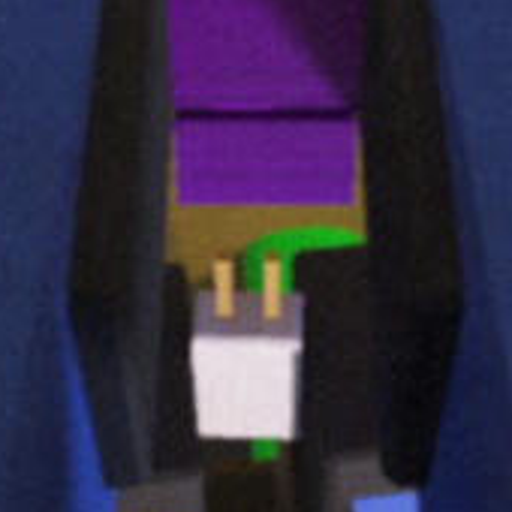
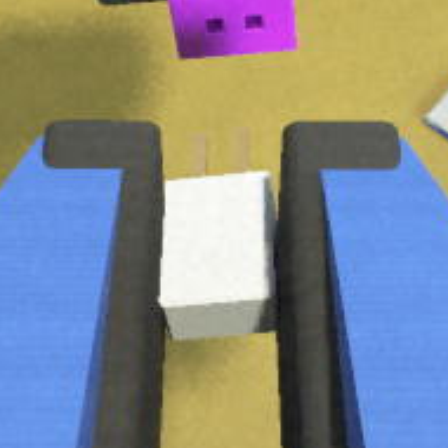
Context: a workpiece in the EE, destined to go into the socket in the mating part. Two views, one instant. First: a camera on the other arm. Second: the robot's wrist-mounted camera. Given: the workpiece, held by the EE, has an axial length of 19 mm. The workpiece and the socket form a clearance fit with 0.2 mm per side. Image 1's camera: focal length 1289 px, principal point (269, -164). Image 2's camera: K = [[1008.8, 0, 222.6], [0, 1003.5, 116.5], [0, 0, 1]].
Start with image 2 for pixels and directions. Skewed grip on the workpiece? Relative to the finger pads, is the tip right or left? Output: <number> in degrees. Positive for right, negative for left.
0

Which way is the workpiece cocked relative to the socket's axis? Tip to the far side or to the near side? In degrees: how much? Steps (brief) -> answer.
If it were straight, the workpiece would be seen about 43° from end-on
It's seen about 43° from end-on
Its back end leans 43 - 43 = 0°
Final answer: 0 degrees

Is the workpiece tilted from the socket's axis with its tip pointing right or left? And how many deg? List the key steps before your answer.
Tip at (221, 135)
10 mm back along its center line: (221, 226)
If it were straight, that would be at (221, 226)
The difference has a component of 0.0 px left
At about 13.26 px/mm, that's 0.0 / 13.26 = 0.0 mm
Its back end leans asin(0.0 / 10) = 0° that way
Final answer: 0 degrees

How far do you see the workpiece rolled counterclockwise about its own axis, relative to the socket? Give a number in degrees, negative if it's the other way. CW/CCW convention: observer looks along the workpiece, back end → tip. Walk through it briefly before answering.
Across its tip, its midline runs from (194, 138) to (249, 132)
Matched to the socket, that would run from (194, 137) to (249, 133)
So it's rolled about 2° counterclockwise
Final answer: 2

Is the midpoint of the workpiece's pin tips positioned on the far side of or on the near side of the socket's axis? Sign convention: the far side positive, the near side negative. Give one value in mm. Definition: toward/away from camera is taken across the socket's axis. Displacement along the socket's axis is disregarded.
2.5

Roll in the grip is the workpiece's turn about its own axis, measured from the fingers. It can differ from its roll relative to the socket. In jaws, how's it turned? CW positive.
-8°

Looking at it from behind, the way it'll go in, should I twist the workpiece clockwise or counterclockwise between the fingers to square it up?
clockwise

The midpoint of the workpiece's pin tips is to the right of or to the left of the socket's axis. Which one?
left

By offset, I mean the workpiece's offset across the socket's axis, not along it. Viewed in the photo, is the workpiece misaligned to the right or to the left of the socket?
Left

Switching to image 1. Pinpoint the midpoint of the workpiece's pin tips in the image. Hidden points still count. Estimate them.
(247, 256)

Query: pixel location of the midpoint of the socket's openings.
(265, 164)

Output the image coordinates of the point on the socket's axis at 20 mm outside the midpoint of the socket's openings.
(265, 356)

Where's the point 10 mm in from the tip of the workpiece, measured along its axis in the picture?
(248, 344)

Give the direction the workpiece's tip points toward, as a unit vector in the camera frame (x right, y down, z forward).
[0.00, -0.84, -0.54]

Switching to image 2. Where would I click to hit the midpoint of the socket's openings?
(233, 25)

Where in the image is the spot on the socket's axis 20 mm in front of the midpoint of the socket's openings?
(235, 186)

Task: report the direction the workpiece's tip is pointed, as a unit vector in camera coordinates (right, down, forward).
[0.00, -0.67, 0.74]

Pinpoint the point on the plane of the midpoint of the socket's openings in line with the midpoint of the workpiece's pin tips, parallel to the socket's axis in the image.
(222, 47)

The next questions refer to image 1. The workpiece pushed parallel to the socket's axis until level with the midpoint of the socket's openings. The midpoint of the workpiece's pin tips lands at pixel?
(246, 137)

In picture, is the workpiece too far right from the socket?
No

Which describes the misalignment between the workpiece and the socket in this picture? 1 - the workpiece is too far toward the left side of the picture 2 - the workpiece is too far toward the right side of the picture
1
